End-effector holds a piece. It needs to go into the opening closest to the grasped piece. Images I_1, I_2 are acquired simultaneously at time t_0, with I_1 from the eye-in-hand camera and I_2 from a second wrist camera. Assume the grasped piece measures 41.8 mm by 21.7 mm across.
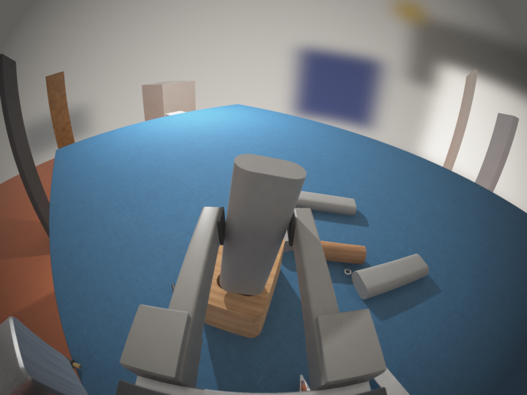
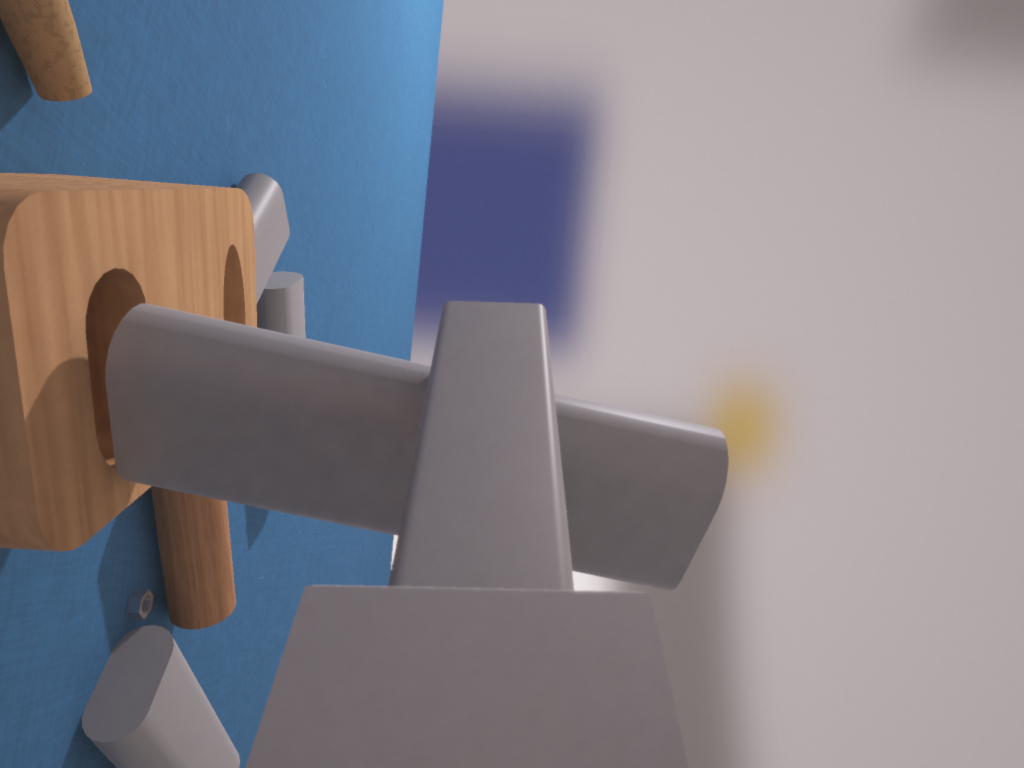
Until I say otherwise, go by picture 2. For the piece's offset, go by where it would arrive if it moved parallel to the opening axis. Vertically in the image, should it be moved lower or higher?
Higher
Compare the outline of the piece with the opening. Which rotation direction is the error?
Counterclockwise
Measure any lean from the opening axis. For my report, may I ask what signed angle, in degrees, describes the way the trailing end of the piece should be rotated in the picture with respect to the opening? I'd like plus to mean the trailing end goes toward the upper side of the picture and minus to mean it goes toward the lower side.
+8.3°
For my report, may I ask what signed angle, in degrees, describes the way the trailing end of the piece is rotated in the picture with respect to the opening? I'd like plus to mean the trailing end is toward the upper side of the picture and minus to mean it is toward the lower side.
-8.3°
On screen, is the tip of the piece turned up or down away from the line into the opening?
up
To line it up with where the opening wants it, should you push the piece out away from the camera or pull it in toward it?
Push out
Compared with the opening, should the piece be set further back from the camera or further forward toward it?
Further back
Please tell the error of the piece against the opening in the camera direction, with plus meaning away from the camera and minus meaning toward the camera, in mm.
-1 mm
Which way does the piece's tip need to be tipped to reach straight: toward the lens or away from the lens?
Away from the lens, by 2.3°.
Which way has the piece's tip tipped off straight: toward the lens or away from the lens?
Toward the lens, by 2.3°.
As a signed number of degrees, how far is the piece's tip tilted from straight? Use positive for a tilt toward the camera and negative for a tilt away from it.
+2.3°
